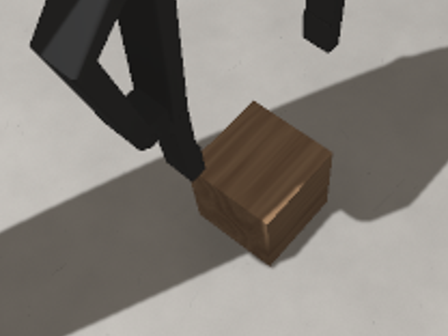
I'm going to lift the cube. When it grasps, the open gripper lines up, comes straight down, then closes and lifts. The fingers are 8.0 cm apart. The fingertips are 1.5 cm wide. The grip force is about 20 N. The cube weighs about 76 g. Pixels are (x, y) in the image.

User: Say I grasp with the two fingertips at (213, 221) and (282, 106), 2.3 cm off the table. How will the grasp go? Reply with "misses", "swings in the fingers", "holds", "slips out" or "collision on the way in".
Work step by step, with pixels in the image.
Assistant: Way in: clear.
The fingers overlap it by 2.7 cm from their tips.
Width at the pads: 5.4 cm
Once gripped, the pads press on it about 5° from head-on.
Weight: about 76 g
Center of mass: (261, 185), 1.5 cm horizontally from the middle of where it's gripped
The pads can hold that.
Answer: holds
